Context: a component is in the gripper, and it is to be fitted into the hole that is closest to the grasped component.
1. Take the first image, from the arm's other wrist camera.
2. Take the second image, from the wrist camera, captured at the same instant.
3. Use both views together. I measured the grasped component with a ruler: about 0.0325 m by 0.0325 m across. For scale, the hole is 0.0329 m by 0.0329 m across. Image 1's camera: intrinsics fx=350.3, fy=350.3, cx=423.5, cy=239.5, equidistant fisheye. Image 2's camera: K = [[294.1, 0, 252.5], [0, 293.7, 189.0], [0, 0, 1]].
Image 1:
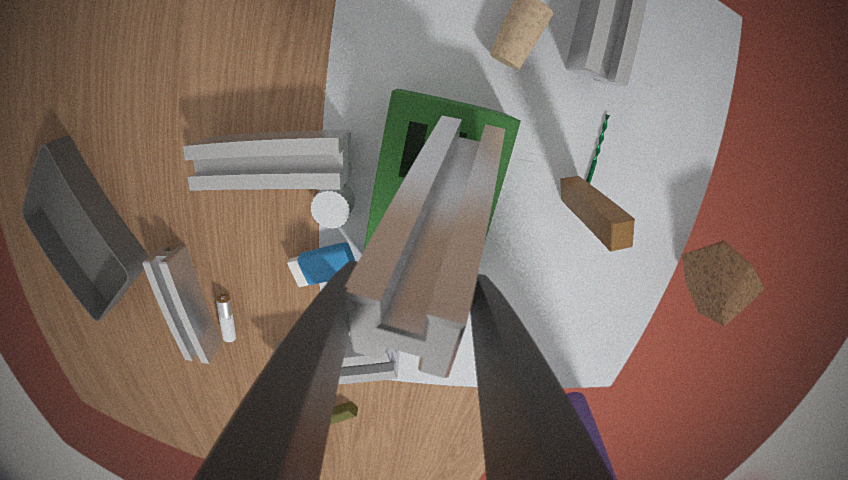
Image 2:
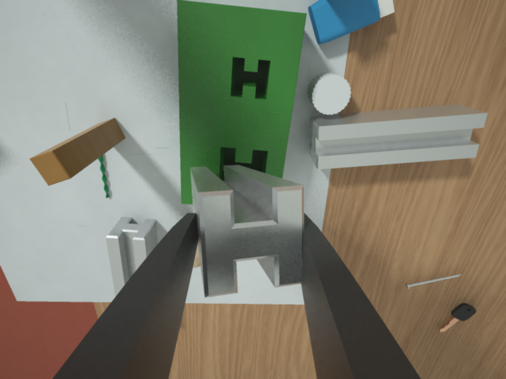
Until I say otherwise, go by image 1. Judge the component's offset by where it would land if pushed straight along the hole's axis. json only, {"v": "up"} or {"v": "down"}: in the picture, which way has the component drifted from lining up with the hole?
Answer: {"v": "up"}

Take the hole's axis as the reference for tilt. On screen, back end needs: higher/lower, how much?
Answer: Higher, 16°

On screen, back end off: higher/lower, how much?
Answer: Lower, 16°

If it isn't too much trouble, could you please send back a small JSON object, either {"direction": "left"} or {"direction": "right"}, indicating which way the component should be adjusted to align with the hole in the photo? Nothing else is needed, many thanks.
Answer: {"direction": "left"}

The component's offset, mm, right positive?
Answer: 19 mm

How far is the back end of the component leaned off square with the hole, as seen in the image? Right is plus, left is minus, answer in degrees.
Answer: -15°

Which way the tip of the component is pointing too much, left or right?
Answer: It points too much to the right.

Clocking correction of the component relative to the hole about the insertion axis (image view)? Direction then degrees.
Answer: CW 5 deg

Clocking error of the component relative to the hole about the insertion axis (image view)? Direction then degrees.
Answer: CCW 5 deg

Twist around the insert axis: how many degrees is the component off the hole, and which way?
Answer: 5°, counterclockwise
